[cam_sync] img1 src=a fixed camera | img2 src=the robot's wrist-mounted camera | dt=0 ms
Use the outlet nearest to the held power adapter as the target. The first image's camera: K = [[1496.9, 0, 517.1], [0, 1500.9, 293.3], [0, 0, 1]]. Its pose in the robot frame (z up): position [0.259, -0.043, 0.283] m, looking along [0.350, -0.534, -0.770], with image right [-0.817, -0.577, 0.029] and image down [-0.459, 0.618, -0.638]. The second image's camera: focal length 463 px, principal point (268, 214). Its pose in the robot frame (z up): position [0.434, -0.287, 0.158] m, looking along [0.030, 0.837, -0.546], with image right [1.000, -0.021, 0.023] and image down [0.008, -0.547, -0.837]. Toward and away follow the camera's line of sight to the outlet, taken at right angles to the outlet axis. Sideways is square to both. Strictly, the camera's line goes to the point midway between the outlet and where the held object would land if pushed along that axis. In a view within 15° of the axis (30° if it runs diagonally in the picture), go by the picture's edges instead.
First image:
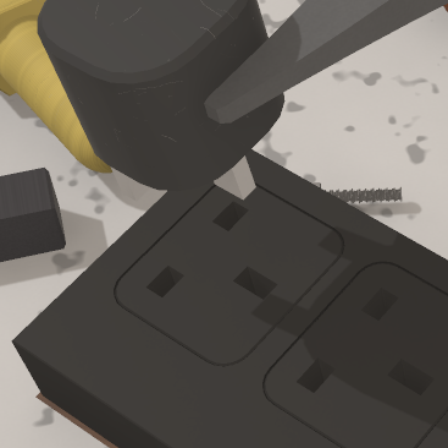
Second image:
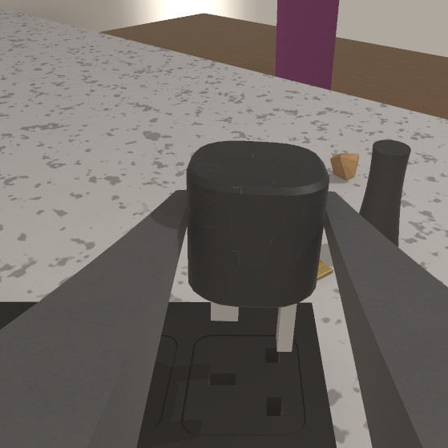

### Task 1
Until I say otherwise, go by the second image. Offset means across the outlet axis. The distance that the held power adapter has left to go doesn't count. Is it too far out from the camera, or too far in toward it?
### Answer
Too far in toward the camera, 4 mm.
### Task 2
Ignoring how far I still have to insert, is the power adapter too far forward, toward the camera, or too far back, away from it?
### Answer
It's too far forward.
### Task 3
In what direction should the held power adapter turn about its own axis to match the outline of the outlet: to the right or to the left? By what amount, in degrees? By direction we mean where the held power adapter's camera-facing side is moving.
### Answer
0°
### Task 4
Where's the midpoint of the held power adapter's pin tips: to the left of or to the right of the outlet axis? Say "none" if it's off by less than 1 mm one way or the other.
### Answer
Right
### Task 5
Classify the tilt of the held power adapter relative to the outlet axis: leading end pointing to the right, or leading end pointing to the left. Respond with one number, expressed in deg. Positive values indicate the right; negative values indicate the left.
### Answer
-2
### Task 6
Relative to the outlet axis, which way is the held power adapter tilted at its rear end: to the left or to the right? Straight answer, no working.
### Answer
Right
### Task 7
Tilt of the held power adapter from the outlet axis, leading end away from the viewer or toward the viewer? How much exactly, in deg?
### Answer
Toward, 1°
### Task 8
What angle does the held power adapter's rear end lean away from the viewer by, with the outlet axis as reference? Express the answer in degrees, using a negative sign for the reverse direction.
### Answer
1
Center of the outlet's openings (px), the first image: (229, 267)
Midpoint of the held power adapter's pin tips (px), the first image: (209, 172)
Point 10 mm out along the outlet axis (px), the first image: (221, 240)
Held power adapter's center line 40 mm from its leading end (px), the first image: (156, 35)
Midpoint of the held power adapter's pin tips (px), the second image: (249, 318)
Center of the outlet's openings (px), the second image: (244, 379)
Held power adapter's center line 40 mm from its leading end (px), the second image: (256, 195)
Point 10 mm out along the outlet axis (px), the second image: (244, 356)
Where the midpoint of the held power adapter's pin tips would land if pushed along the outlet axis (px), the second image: (249, 387)
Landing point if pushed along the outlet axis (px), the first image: (235, 253)
